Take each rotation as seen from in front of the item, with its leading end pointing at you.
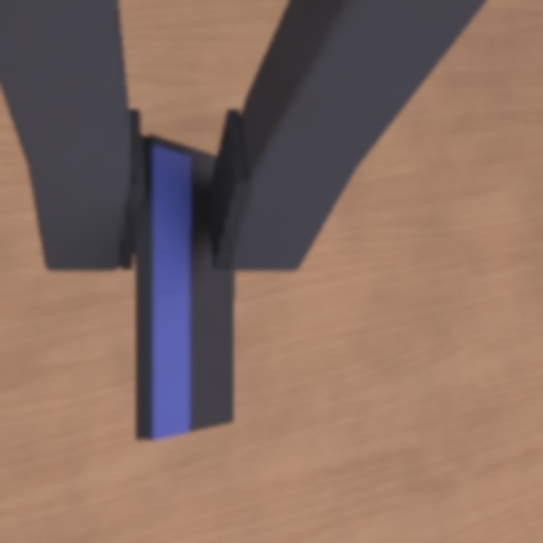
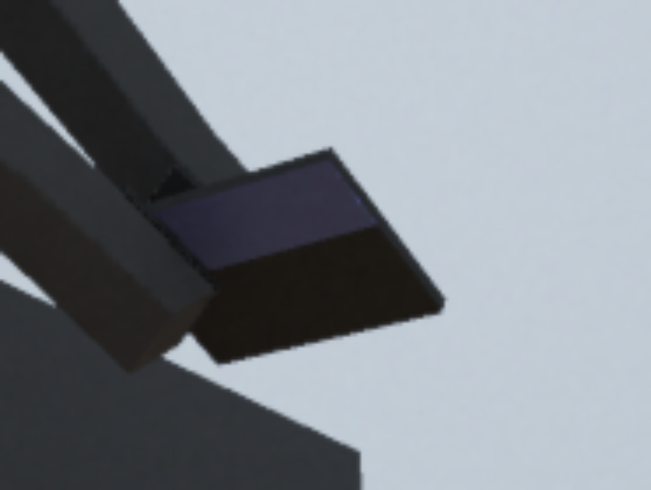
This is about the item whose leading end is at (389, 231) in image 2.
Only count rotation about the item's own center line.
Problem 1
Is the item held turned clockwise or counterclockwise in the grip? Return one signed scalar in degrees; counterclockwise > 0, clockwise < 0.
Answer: 31
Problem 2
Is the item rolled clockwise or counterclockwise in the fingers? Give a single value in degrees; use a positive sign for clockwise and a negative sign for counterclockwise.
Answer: -31
